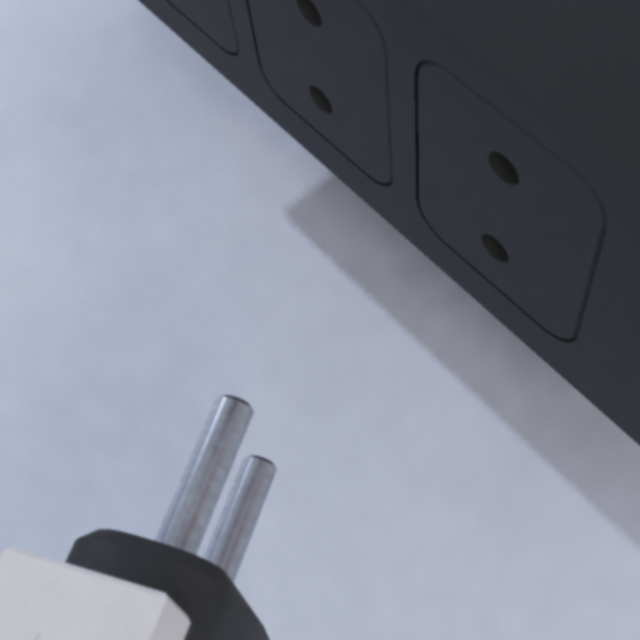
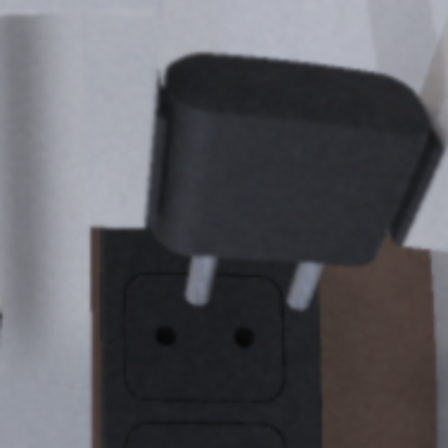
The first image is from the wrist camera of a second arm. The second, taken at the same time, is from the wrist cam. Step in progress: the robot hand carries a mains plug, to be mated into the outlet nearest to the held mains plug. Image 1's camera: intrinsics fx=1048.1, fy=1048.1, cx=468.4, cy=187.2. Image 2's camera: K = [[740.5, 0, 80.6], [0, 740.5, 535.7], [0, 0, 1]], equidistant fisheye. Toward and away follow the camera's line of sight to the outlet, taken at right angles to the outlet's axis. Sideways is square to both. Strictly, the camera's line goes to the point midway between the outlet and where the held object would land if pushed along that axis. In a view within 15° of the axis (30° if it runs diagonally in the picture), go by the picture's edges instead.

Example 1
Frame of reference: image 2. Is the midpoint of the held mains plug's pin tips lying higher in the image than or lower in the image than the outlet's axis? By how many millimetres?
Higher, 0.3 mm
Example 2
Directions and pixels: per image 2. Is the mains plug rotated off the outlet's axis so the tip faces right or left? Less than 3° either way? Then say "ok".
ok
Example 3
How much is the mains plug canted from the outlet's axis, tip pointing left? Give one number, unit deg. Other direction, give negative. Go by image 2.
1
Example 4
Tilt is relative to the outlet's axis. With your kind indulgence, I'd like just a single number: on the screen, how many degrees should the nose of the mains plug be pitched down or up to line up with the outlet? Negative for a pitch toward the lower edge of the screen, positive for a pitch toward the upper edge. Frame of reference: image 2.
+29°
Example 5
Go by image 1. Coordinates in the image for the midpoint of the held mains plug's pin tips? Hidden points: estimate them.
[249, 433]
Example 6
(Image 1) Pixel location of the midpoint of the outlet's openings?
[499, 211]
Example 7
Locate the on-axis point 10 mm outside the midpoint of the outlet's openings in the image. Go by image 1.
[444, 257]
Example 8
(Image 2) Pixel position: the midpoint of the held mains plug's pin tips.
[248, 299]
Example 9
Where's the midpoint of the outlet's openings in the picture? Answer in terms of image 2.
[205, 336]
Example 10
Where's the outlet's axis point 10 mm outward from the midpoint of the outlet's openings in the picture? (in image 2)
[211, 329]
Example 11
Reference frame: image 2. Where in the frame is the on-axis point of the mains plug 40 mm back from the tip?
[294, 124]
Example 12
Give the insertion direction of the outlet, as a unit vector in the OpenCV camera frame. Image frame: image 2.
[0.02, -0.11, 0.99]
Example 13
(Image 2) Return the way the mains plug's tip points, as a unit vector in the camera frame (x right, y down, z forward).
[0.00, 0.40, 0.92]
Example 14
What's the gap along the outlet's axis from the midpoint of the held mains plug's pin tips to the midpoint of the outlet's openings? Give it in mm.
41.5 mm
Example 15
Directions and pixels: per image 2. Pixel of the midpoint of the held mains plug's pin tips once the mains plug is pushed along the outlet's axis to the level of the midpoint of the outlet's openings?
[213, 335]
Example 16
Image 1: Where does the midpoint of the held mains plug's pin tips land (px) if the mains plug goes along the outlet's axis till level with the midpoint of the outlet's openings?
[499, 220]
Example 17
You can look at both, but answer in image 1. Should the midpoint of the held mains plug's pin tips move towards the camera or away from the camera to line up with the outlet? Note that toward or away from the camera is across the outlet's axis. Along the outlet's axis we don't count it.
Towards
